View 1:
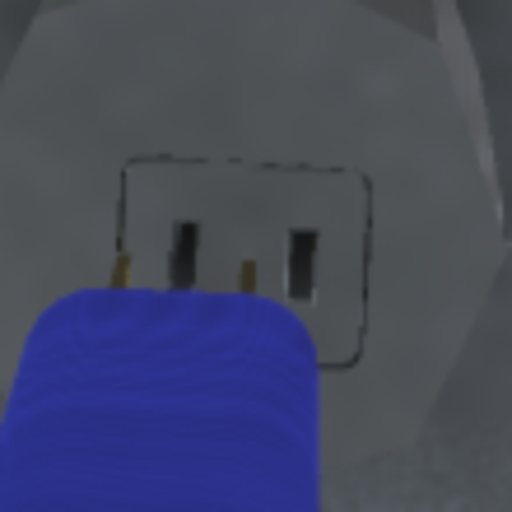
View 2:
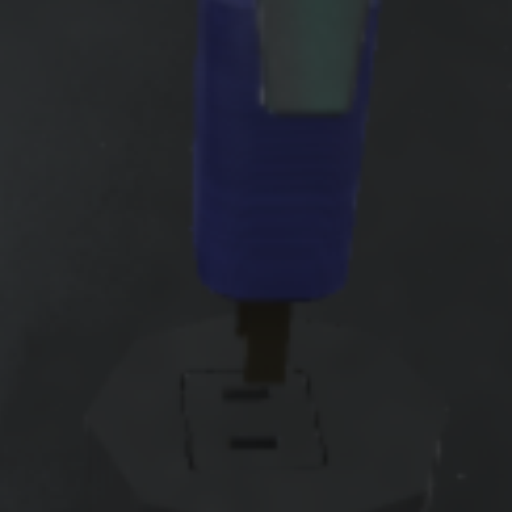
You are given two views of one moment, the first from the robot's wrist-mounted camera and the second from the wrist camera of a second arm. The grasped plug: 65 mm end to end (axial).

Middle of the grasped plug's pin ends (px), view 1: (185, 286)
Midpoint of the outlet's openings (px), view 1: (242, 262)
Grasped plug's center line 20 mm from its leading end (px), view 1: (168, 409)
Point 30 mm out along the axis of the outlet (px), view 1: (217, 451)
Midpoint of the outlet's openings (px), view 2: (250, 417)
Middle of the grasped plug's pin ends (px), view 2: (259, 358)
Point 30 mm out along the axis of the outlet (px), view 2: (257, 256)
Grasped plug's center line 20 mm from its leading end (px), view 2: (267, 253)
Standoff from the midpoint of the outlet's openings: 8 mm
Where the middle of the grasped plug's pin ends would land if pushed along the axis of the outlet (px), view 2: (257, 397)
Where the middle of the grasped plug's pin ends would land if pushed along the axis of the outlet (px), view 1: (193, 244)
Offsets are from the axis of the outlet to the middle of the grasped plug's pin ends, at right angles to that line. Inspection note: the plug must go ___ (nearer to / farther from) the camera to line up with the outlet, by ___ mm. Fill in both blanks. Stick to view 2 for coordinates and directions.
Nearer to, 6 mm
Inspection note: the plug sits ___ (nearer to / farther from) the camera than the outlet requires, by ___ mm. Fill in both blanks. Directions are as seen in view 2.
Farther from, 6 mm
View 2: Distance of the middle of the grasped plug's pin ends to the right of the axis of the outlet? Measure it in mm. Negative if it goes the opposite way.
1
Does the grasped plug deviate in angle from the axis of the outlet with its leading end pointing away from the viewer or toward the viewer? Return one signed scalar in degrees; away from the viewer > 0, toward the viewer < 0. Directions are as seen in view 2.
2
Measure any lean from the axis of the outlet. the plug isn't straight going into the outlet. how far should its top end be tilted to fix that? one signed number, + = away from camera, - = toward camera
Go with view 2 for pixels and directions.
+2°
